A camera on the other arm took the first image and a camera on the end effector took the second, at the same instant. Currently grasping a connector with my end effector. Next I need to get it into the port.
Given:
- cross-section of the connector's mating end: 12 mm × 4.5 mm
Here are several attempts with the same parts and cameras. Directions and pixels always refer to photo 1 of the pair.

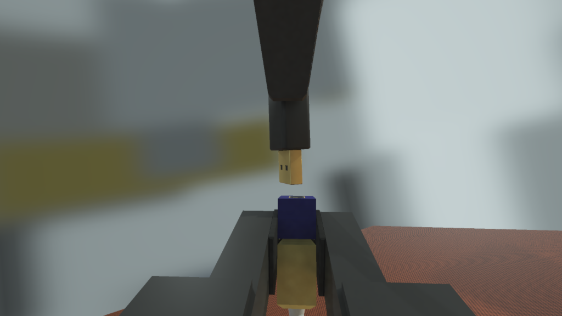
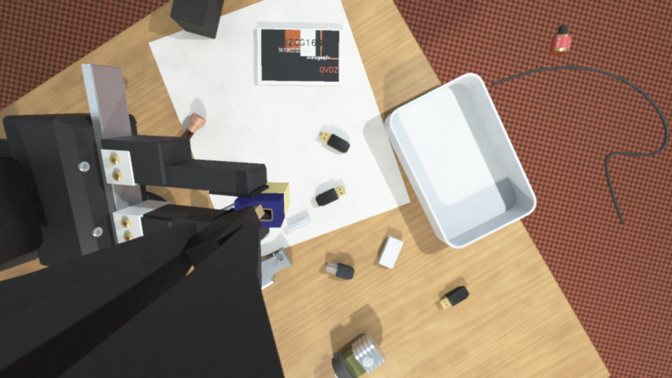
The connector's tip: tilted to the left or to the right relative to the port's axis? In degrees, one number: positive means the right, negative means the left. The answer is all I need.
2
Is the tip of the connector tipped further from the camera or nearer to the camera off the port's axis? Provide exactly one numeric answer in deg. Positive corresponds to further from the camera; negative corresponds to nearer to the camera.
5
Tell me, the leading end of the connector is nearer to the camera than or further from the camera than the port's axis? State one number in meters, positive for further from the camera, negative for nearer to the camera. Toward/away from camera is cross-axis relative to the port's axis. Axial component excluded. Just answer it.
-0.0018
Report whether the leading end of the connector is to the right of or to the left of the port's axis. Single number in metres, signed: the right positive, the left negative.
-0.0024
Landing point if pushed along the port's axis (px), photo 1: x=290, y=197

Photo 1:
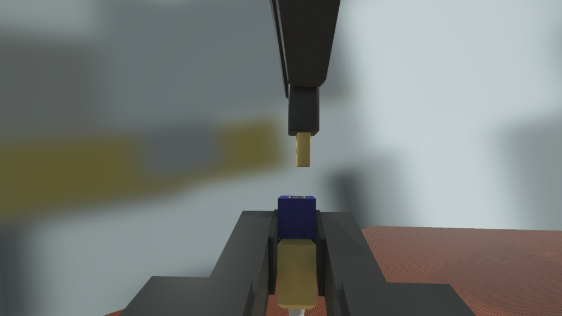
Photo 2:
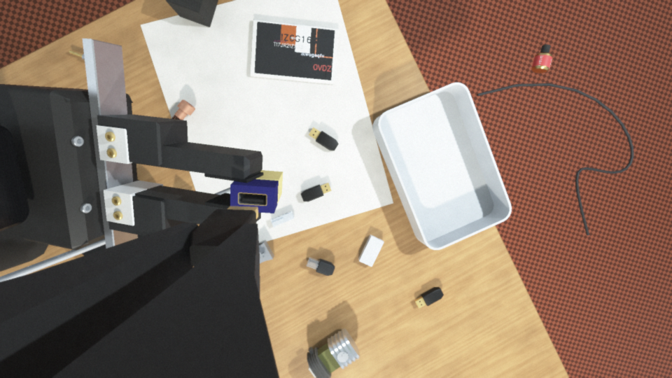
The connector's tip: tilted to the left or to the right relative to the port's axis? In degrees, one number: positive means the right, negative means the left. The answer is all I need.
0
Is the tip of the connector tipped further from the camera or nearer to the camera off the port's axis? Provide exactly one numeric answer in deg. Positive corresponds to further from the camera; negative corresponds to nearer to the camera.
2
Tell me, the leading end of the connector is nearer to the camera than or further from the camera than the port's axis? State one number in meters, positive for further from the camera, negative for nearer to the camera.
-0.0013
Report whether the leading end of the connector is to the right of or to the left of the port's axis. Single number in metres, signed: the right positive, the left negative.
0.0020
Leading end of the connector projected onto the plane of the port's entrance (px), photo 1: x=302, y=197

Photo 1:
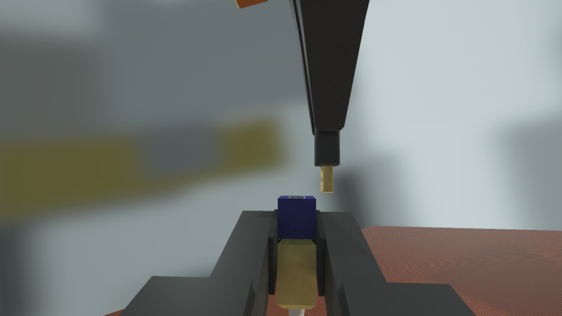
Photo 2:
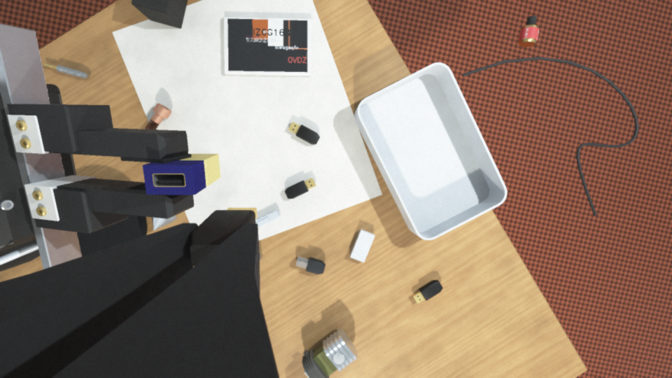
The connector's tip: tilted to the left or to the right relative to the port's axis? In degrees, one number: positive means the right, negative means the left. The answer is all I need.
0
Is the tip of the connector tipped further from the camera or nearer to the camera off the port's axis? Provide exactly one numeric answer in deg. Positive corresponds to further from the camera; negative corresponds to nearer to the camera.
0
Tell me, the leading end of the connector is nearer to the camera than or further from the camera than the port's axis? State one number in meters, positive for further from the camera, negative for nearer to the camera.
0.0305
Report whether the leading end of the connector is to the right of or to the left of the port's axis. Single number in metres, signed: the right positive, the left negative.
0.0120
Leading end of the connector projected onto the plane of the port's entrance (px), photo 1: x=326, y=194

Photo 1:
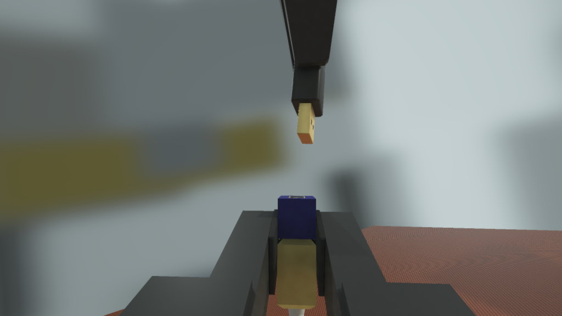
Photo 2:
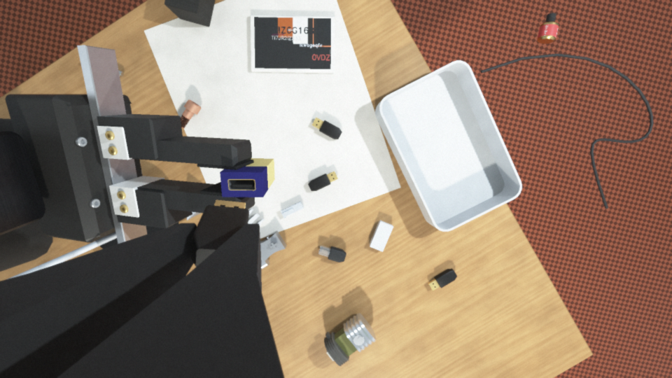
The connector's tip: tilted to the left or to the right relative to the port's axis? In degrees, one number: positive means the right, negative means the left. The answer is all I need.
-4
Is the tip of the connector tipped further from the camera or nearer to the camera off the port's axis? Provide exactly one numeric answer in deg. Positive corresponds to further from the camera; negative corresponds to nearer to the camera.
-10
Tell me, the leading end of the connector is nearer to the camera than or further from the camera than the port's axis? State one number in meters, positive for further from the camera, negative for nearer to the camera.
0.0008
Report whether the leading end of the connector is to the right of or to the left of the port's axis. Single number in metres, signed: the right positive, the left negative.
0.0031
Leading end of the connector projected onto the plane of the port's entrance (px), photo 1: x=305, y=197
